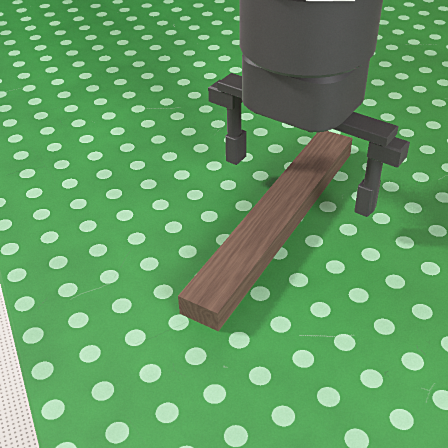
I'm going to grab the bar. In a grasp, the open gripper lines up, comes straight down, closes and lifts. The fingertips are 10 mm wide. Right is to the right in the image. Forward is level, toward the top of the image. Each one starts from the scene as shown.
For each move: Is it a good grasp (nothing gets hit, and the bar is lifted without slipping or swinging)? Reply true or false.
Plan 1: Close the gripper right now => false
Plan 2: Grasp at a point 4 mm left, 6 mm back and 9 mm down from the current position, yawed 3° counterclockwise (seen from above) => true
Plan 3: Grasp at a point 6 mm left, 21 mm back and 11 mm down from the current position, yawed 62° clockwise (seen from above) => false
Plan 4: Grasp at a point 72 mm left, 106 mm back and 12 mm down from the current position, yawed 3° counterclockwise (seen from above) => false
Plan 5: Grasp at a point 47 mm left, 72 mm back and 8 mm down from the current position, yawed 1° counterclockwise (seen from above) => true
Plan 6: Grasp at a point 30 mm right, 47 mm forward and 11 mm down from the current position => true
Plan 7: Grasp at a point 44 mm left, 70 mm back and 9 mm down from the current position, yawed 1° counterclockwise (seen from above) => true
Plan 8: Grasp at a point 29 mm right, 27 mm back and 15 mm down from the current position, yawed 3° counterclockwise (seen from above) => false
